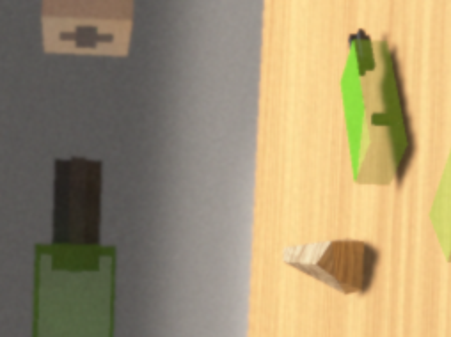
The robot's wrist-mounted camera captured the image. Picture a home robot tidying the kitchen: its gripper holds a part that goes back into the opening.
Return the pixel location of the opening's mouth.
[86, 37]
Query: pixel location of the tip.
[78, 161]
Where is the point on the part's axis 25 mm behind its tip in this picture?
[73, 326]
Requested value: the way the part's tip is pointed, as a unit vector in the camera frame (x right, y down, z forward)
[0.03, -1.00, 0.02]
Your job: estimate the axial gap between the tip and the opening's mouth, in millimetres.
18.1 mm
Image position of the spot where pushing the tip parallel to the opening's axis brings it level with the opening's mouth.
[84, 45]
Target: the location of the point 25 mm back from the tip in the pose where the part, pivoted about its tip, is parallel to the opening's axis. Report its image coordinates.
[70, 325]
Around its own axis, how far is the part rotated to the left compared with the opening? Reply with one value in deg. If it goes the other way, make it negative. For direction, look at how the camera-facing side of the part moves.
0
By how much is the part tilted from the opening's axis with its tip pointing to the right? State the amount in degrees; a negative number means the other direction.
-1
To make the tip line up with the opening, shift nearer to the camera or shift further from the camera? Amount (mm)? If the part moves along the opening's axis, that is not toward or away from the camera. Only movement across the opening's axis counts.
nearer, 3.1 mm
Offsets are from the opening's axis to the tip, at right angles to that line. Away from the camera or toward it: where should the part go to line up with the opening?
Toward it
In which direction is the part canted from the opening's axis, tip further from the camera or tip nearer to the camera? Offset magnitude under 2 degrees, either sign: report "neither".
nearer
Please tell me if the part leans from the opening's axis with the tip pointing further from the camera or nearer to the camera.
nearer
